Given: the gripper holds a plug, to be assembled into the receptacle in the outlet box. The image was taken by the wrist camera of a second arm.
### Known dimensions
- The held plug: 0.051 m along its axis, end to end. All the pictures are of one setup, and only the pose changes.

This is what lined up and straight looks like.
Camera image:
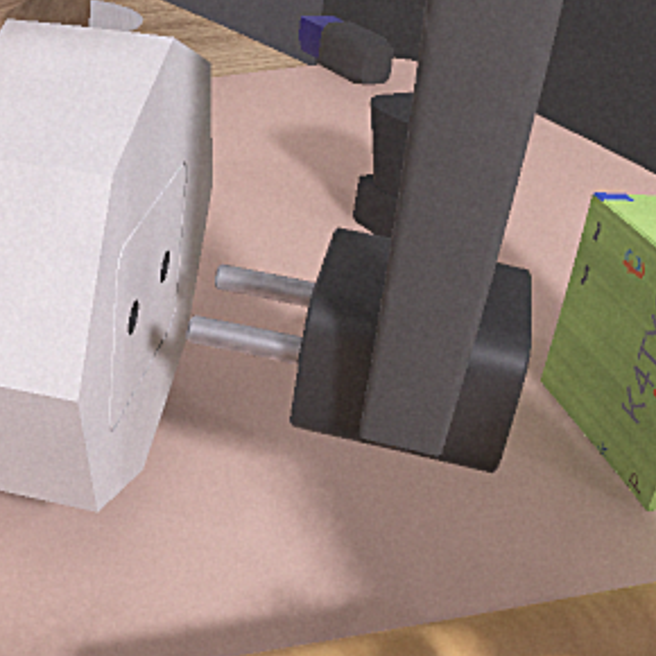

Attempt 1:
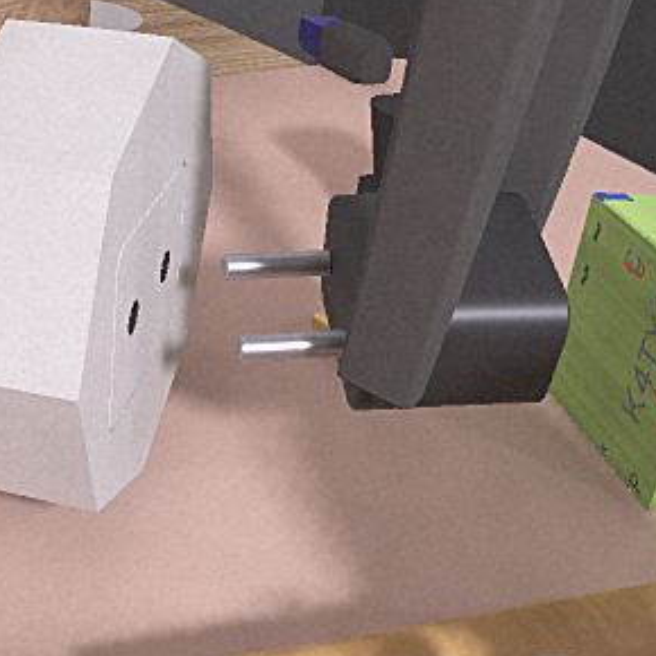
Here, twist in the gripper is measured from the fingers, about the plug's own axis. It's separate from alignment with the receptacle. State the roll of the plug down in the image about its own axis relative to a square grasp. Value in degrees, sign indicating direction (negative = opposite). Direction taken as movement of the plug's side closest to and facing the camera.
20

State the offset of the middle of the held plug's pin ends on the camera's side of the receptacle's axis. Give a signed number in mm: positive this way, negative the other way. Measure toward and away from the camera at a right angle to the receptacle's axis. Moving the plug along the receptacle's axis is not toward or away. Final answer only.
0

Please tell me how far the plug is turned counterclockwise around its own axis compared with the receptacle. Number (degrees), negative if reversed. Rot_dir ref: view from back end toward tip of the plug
15
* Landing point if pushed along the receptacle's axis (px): (149, 291)

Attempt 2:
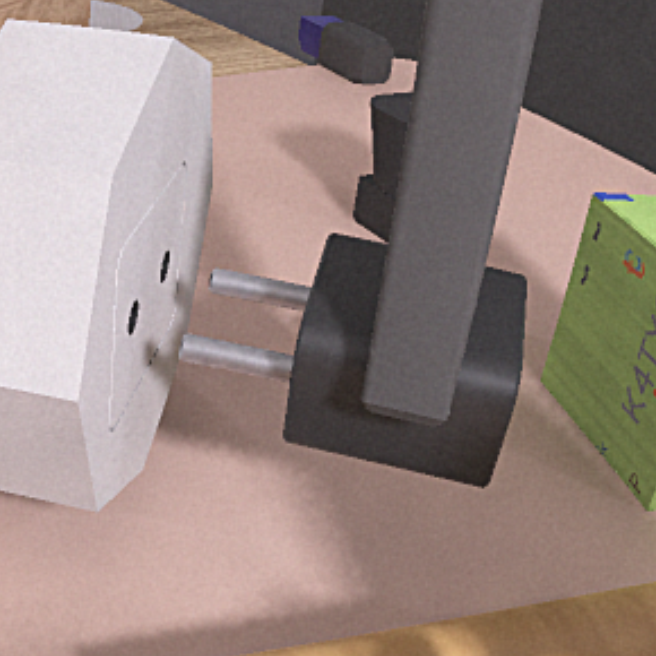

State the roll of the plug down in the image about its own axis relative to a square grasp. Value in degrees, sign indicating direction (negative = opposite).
30

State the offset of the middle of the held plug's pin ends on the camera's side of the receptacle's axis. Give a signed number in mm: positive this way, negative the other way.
0

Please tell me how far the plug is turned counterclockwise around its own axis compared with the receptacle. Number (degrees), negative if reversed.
8
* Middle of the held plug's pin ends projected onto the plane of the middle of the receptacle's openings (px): (147, 302)

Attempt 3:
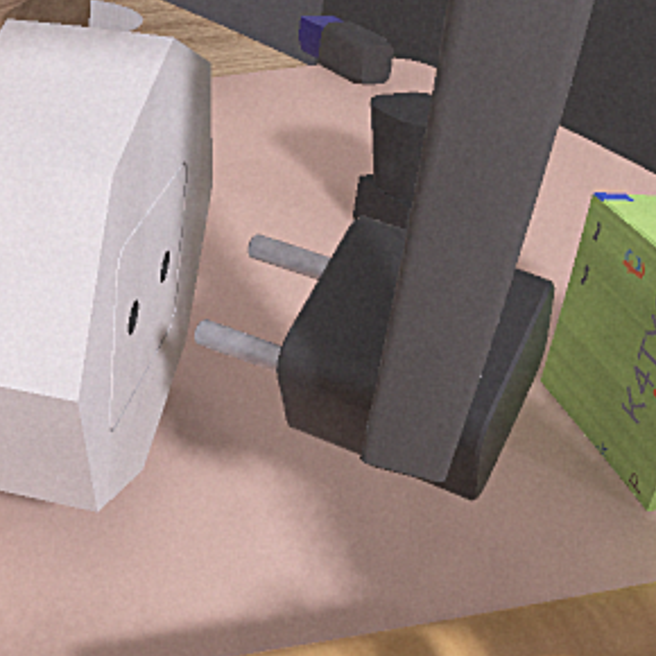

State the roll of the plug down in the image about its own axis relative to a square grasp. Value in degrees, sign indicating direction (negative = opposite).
29

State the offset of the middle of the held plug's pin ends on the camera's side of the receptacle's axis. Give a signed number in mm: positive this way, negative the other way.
-6

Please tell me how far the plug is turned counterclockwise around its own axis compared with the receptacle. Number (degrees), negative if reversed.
29
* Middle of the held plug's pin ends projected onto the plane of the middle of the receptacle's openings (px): (160, 274)
